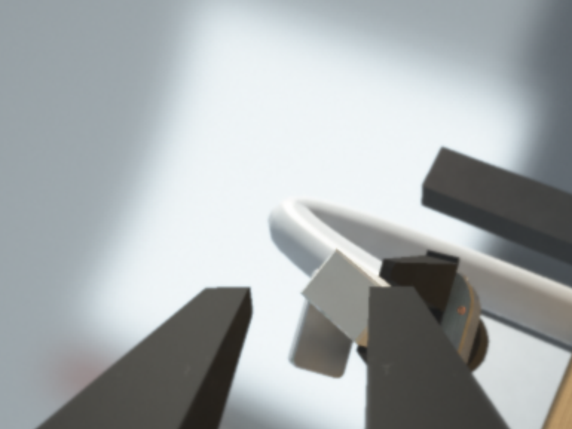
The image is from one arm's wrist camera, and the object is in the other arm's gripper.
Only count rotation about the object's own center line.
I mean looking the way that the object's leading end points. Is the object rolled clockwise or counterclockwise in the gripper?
counterclockwise
